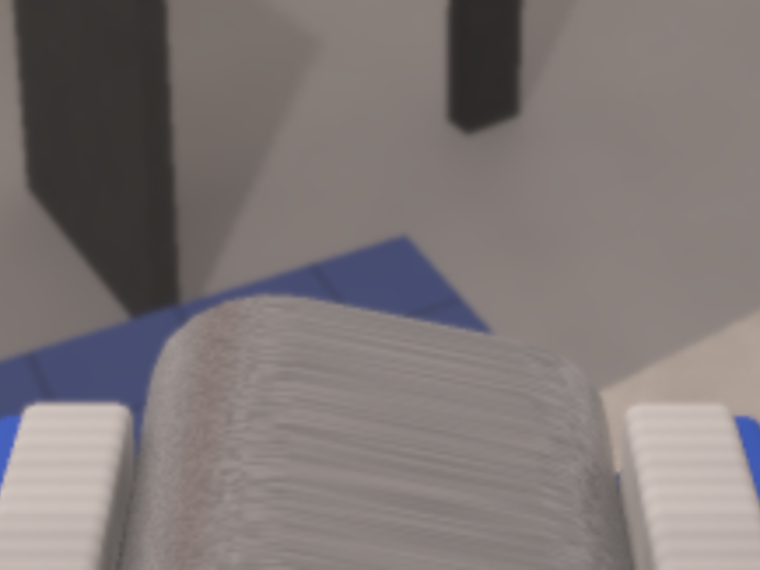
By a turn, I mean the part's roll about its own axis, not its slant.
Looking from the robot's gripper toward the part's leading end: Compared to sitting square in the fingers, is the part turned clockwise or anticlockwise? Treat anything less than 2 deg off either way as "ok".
Clockwise
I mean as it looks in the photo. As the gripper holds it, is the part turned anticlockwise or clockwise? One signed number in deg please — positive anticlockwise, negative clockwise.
-14
